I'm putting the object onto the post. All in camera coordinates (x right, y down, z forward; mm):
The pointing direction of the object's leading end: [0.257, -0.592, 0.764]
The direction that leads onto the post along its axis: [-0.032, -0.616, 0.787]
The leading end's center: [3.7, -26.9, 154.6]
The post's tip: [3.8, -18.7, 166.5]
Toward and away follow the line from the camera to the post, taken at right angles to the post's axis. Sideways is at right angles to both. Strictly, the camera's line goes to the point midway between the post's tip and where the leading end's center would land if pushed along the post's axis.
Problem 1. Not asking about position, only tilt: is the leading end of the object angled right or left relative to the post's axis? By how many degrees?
17 degrees right

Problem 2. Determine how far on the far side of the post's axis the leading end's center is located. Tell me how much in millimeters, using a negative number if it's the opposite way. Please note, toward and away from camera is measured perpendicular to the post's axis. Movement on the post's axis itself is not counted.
-13.8

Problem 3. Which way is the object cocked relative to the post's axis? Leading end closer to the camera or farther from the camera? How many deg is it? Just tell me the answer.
2 degrees farther
